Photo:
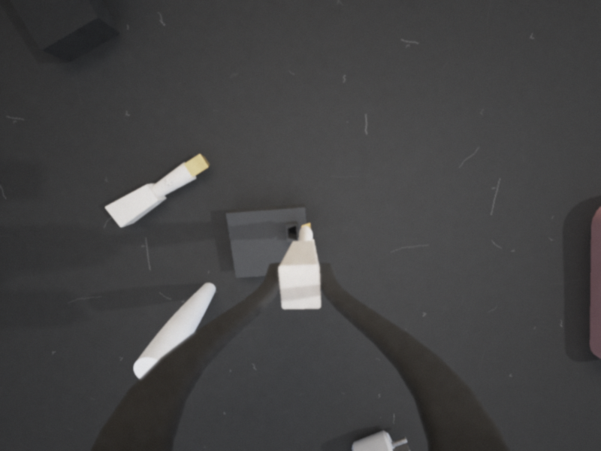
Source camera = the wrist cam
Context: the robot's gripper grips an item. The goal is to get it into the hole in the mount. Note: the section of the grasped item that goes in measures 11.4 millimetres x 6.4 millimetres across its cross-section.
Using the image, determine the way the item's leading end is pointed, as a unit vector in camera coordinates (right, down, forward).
[0.05, -0.25, 0.97]
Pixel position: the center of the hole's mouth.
(292, 233)
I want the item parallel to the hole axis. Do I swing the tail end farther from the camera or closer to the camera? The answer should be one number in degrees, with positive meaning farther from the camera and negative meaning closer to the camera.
0.0
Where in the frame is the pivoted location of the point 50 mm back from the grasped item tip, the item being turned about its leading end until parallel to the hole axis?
(308, 254)
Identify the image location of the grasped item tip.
(306, 230)
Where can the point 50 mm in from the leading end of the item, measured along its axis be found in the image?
(303, 254)
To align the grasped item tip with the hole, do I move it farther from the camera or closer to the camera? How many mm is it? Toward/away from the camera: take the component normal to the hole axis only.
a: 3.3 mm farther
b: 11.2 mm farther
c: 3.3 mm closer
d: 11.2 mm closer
a
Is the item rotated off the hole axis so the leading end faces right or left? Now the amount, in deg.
Right, 3.1°
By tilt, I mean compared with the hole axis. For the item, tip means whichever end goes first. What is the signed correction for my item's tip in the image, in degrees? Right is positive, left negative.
-3.1°
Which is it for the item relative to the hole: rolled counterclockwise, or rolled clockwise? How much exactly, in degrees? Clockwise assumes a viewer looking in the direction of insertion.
Clockwise, 0.9°
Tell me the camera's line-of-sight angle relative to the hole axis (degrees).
16.5°
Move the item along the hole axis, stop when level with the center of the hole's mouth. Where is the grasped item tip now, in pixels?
(306, 229)
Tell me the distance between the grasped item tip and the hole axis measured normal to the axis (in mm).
11.4 mm
